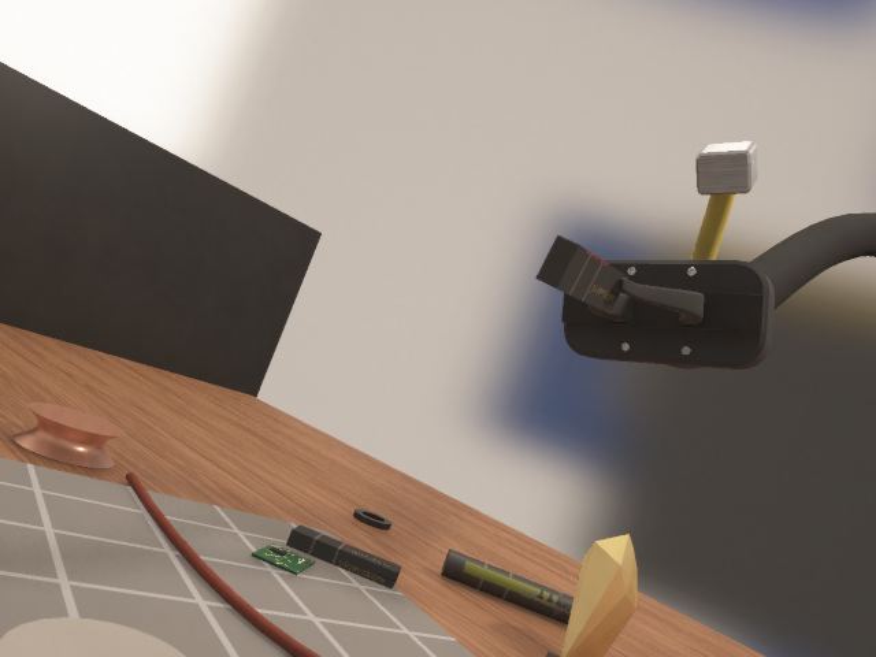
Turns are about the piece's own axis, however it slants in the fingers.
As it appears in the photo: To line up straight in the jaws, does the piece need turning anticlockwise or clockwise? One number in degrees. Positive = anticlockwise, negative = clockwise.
24
